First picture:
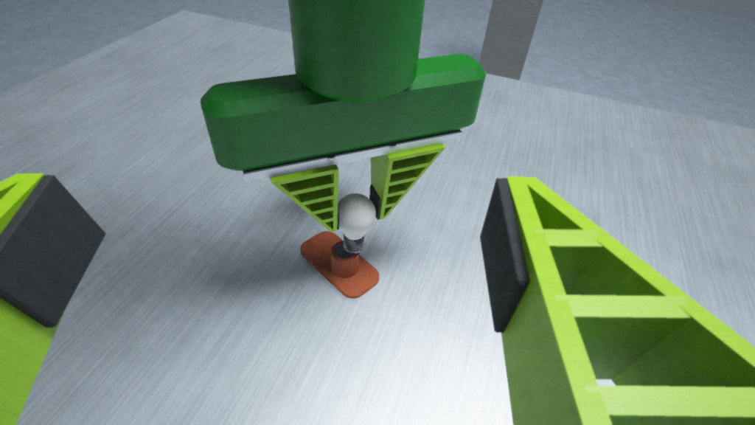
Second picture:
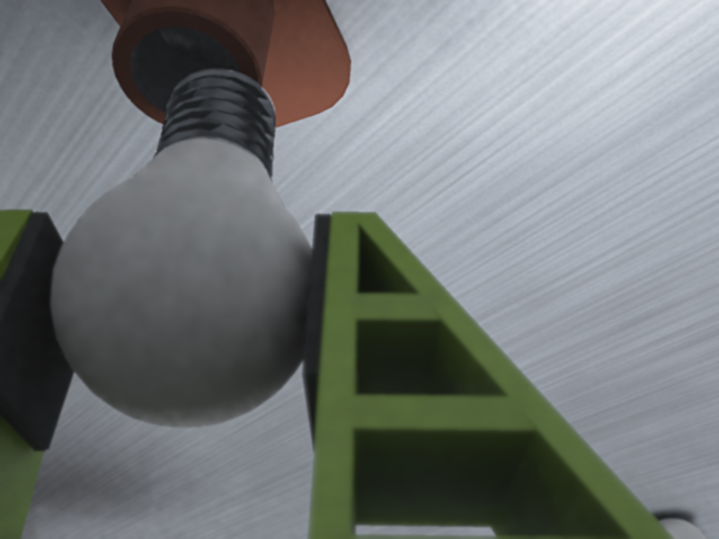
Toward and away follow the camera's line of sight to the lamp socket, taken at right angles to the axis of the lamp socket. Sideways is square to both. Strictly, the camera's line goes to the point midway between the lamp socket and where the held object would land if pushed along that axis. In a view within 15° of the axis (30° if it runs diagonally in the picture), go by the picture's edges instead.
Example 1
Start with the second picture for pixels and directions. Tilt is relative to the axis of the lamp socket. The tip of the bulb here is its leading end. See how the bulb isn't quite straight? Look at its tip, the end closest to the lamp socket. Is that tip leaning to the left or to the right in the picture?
Left
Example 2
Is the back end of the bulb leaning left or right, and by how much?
Right, 2.0°
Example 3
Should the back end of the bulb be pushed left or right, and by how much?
Left, 2.0°
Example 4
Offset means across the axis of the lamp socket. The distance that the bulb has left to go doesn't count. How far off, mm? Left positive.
-5.5 mm
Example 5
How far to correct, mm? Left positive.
5.5 mm
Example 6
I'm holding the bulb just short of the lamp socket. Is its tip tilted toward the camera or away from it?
Away from the camera.
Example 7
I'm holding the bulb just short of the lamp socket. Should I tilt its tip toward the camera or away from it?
Toward the camera.
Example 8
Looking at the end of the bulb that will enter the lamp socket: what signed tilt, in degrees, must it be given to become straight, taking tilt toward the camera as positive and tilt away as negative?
1.5°
